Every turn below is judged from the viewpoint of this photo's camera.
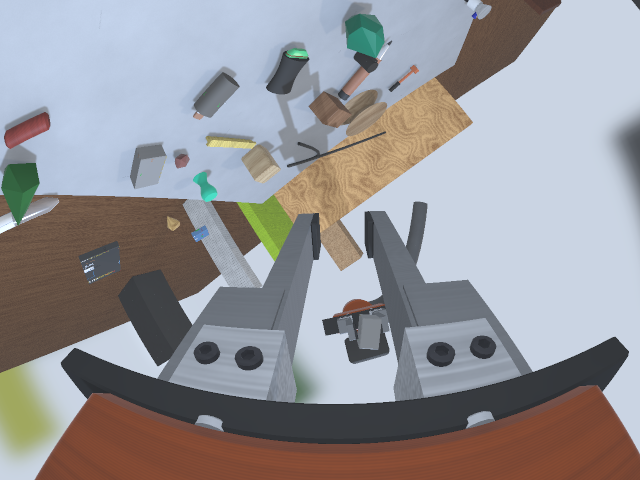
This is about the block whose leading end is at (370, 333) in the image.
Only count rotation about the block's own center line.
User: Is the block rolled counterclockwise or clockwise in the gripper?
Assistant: clockwise

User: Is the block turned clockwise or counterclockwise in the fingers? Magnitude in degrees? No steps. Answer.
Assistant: clockwise, 17.7°
